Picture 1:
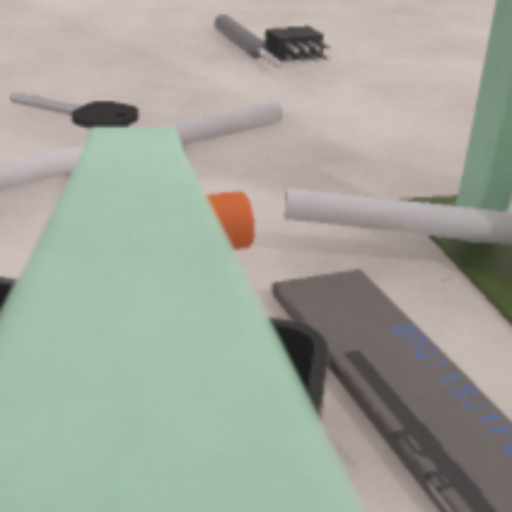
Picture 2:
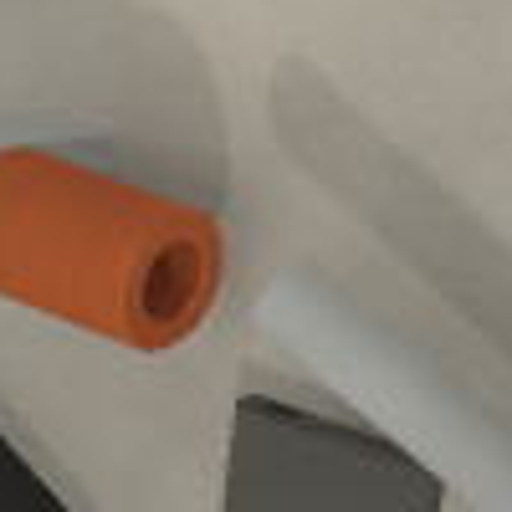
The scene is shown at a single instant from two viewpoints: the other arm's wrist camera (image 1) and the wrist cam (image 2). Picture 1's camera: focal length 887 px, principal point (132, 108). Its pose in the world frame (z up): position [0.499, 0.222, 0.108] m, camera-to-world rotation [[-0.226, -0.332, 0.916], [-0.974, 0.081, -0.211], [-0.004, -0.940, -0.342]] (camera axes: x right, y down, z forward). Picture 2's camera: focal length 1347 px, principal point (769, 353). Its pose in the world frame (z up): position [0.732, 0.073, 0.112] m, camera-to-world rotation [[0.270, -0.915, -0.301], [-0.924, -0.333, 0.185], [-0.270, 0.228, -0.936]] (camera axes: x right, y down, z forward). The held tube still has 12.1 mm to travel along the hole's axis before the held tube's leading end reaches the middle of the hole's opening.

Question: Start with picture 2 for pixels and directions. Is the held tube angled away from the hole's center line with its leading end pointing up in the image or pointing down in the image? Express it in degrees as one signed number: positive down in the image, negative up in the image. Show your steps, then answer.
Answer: Leading end at (283, 292)
20 mm back along its center line: (451, 431)
If it were straight, that would be at (476, 365)
The difference has a component of 71.1 px down in the image
At about 11.17 px/mm, that's 71.1 / 11.17 = 6.4 mm
Its tail end leans asin(6.4 / 20) = 19° that way, so its leading end points up in the image
=> -19
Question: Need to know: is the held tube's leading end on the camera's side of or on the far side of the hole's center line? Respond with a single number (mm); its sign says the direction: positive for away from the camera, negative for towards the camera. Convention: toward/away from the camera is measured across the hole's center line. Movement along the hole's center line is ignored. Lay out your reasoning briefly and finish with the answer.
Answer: Picture 2: leading end at (283, 292), hole at (176, 282)
Picture 1: leading end at (285, 203), hole at (245, 219)
Let g be the gap along the axis, d the offset away from picture 2's camera, and s the offset downward in picture 2
s ≈ -2.7 mm
In picture 2 it looks 8.6 mm out along the axis: 0.83 g + 0.56 d + 0.01 s = 8.6
In picture 1 it looks -2.7 mm across the axis (down is positive): 1.0 d + 0.09 s = -2.7
Solving: g = 12.1 mm, d = -2.5 mm
=> -2.5
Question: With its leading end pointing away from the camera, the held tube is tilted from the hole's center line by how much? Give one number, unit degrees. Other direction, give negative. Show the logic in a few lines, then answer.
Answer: If it were straight, the held tube would be seen about 60° from end-on
It's seen about 73° from end-on
Its tail end leans 73 - 60 = 13° away from the camera, so its leading end points towards the camera
=> -13
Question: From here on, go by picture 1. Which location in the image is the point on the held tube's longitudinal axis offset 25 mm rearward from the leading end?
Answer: (386, 214)
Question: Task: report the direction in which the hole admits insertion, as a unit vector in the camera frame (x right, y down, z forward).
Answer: [-0.97, 0.08, -0.21]
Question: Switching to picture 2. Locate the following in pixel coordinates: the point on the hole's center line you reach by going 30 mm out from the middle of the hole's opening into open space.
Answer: (454, 389)
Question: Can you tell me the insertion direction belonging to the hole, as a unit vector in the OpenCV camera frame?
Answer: [-0.92, -0.33, 0.19]
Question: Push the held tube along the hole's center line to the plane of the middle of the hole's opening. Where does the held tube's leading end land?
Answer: (172, 249)
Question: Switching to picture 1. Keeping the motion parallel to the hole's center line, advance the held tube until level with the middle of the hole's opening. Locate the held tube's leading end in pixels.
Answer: (240, 208)
